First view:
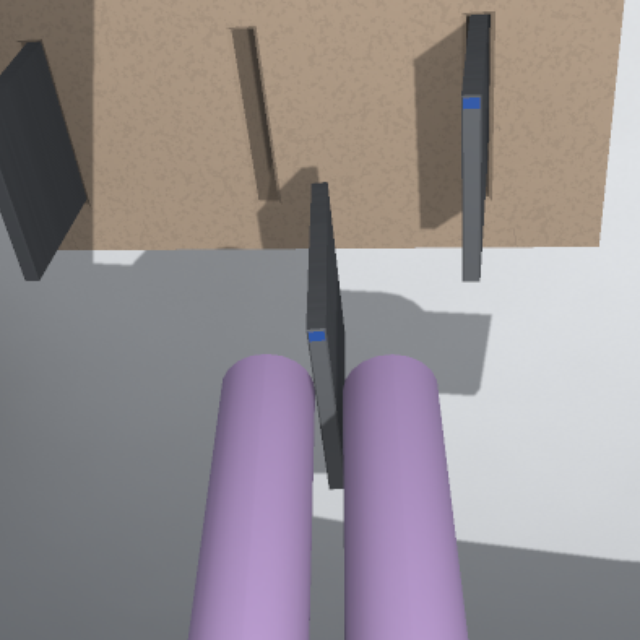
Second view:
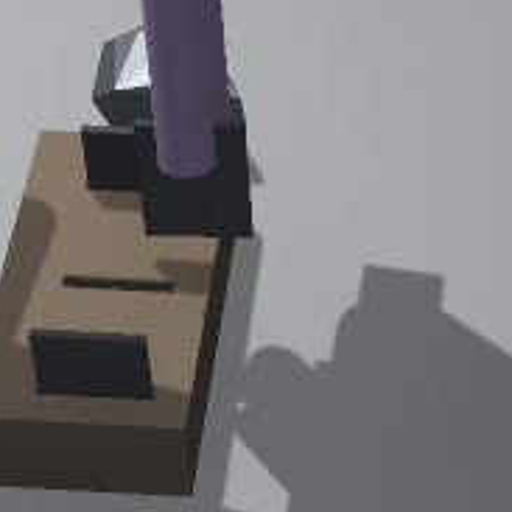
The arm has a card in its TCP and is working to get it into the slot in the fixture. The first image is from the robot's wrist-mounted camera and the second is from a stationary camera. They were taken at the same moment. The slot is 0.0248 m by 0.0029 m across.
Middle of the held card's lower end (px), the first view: [329, 260]
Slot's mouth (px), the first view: [255, 121]
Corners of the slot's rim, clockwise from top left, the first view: [230, 31], [252, 30], [278, 202], [258, 202]
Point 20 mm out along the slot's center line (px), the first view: [222, 203]
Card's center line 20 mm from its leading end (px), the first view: [328, 350]
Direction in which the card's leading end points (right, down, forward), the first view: [0.06, -0.65, 0.76]
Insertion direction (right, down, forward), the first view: [0.20, -0.68, 0.71]
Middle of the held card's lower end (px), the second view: [199, 234]
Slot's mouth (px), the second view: [119, 283]
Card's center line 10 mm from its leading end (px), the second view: [196, 200]
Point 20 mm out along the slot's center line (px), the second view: [111, 225]
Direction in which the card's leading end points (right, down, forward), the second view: [-0.01, 0.82, 0.58]
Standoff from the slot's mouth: 7.4 mm
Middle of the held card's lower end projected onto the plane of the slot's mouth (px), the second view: [201, 255]
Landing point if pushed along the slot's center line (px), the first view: [336, 229]
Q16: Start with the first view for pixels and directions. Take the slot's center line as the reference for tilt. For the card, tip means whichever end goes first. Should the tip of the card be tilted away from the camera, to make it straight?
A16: No
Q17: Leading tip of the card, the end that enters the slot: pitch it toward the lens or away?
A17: Toward the lens
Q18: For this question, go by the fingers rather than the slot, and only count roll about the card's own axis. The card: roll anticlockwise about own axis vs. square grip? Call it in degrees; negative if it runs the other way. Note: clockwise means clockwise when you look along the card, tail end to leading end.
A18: 6.2
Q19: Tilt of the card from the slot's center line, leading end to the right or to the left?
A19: Left
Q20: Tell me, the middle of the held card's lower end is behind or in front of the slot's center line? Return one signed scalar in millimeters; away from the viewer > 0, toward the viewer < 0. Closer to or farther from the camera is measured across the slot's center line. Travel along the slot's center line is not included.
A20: 12.4
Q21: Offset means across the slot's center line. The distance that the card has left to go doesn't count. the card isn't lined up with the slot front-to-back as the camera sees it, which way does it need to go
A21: forward, toward the camera
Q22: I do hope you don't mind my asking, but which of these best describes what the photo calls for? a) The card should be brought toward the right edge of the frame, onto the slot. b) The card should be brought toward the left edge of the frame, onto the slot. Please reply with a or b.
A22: b
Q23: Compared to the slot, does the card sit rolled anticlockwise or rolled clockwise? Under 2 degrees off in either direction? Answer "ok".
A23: ok
